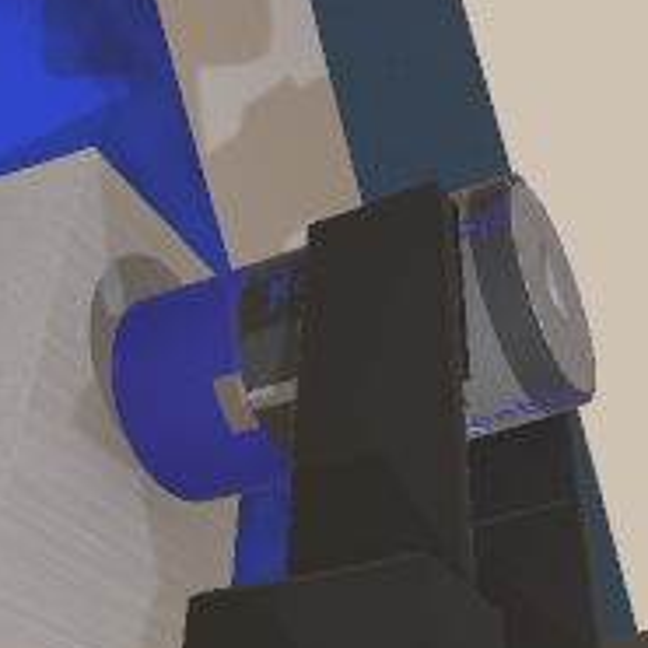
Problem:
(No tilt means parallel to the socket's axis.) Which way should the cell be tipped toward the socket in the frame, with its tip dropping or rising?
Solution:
rising

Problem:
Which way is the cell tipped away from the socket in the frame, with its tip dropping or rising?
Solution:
dropping

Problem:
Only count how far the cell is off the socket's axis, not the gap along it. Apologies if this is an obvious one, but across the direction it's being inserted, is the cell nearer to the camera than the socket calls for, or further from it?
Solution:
nearer

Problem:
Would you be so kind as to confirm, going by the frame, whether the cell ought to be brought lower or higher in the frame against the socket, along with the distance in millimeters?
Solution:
Higher, 7.0 mm

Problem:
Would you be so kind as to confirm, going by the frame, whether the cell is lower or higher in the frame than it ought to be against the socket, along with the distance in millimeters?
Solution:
Lower, 7.0 mm
